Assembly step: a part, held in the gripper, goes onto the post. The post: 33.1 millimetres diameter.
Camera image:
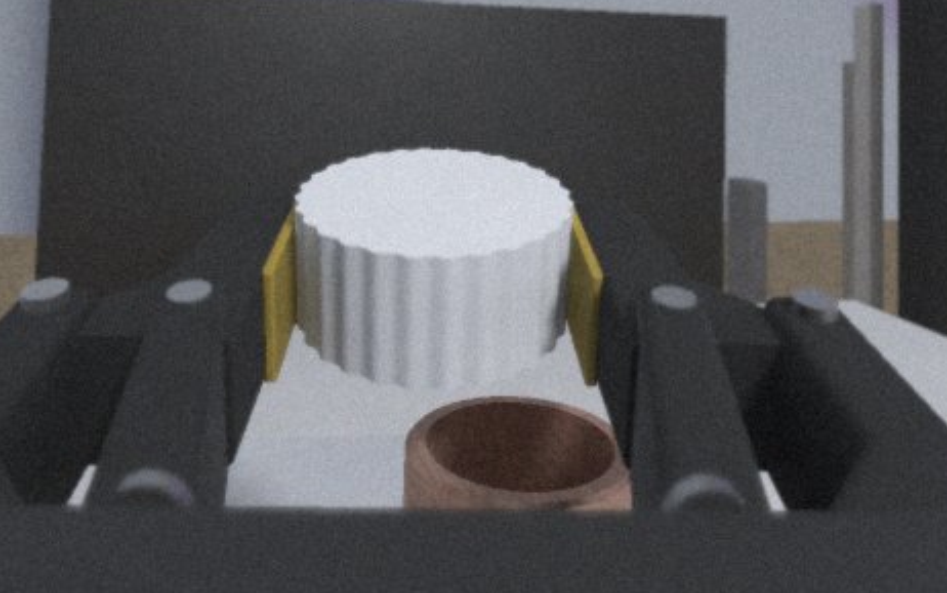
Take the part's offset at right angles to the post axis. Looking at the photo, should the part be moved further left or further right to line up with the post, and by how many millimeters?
Further right, 13.1 mm
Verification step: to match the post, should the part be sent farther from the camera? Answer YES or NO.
YES
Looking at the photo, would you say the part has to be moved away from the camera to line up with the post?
Yes
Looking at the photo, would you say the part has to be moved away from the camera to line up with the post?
Yes
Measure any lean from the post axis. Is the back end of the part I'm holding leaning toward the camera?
Yes.
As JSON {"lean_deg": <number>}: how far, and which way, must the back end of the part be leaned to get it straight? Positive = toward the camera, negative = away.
{"lean_deg": -13}
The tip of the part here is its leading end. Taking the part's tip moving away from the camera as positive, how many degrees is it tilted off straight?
13°
